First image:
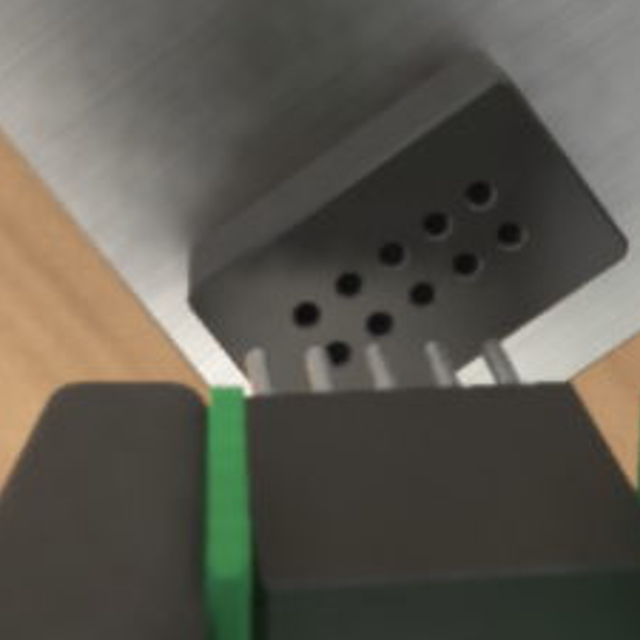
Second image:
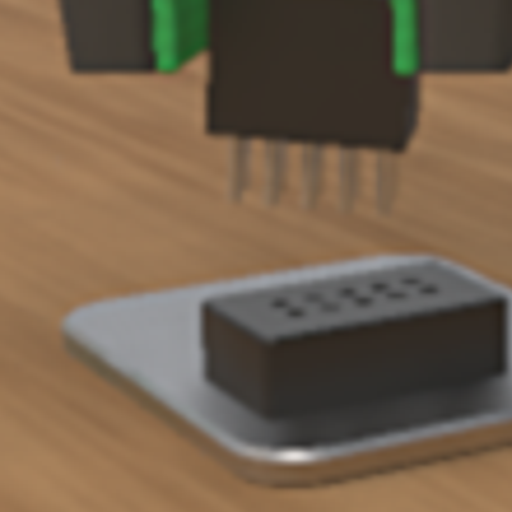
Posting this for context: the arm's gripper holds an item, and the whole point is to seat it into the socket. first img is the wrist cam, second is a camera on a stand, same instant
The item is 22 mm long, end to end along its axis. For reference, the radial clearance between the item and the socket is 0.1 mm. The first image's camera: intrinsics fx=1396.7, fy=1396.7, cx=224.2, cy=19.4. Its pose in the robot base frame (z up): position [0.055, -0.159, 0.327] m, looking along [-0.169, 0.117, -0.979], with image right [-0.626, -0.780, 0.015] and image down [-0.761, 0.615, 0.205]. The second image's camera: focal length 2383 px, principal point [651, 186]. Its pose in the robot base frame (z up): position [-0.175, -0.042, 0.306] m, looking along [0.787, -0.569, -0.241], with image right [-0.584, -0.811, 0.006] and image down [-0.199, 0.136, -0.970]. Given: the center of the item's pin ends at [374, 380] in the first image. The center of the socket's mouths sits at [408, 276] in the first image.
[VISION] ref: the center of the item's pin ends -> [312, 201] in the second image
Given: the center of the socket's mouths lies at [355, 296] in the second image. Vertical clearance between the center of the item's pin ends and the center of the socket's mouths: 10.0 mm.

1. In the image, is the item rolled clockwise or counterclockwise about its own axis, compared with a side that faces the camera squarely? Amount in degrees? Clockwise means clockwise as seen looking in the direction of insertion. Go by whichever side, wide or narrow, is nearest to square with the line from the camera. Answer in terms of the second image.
Clockwise, 10.3 degrees
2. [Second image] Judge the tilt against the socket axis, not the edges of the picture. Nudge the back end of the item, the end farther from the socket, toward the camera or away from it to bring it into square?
Away from it
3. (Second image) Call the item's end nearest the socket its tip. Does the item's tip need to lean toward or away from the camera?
It needs to lean toward the camera.
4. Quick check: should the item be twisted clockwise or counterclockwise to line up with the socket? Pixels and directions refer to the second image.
counterclockwise
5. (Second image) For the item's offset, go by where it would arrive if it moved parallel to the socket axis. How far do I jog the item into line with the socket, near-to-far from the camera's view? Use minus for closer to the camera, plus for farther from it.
+1.8 mm
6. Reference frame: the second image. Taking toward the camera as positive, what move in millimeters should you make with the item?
-1.8 mm
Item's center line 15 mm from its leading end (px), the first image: [432, 547]
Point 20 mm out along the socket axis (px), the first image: [463, 423]
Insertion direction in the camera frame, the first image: [-0.02, -0.21, 0.98]
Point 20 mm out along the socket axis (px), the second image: [350, 92]
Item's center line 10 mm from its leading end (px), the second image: [314, 99]
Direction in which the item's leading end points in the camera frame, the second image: [-0.08, 0.94, 0.34]
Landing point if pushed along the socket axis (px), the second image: [315, 303]
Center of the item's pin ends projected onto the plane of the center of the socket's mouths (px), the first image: [356, 311]
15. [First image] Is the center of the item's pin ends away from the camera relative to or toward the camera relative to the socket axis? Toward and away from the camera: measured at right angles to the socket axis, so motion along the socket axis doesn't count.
Away
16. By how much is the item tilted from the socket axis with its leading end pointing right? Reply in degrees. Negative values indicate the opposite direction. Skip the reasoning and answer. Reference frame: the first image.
-2.3
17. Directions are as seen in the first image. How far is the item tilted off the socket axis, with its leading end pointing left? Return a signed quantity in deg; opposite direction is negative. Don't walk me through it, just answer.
2.3
